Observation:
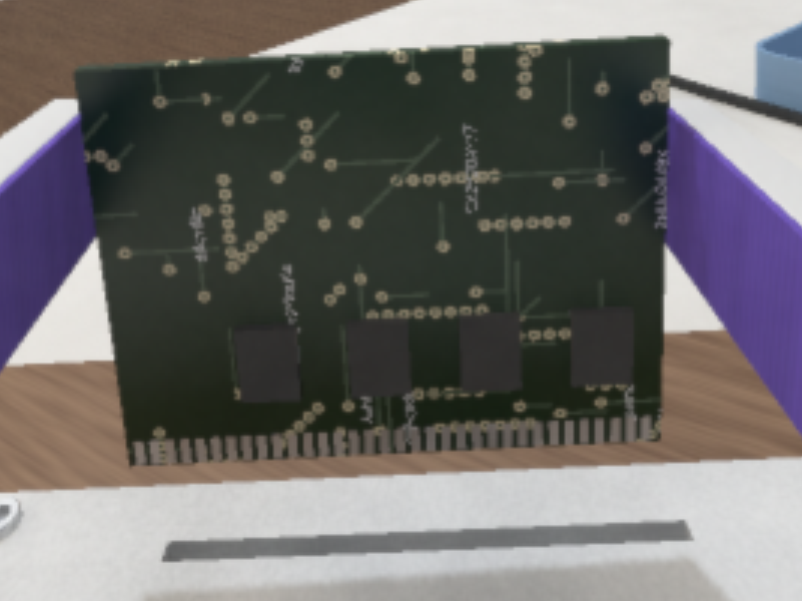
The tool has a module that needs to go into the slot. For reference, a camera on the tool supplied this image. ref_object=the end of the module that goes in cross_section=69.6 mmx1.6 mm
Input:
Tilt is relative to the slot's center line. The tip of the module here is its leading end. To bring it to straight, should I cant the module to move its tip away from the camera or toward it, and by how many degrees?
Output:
Tip toward the camera, 3°
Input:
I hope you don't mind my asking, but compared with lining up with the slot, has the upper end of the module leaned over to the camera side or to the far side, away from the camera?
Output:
Camera side
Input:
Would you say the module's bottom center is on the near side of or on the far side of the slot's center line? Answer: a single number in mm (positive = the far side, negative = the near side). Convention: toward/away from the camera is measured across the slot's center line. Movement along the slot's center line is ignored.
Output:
0
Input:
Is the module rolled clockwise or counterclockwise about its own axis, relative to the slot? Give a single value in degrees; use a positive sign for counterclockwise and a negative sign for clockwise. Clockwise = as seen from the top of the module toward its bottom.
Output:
+1
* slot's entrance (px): x=424, y=541
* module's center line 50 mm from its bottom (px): x=373, y=93
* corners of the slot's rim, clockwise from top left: x=170, y=541, x=681, y=520, x=690, y=540, x=164, y=561
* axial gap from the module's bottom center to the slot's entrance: 14 mm
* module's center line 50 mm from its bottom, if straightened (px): x=366, y=86
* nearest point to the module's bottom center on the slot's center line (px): x=417, y=449
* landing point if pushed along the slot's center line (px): x=401, y=540
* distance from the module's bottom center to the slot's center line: 3 mm
